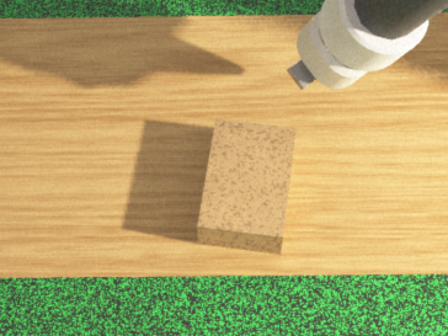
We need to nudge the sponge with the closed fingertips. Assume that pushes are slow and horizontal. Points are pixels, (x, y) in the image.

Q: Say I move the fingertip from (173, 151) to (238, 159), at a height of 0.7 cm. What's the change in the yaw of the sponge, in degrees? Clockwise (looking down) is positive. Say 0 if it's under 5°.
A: 31

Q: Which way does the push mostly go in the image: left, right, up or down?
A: right
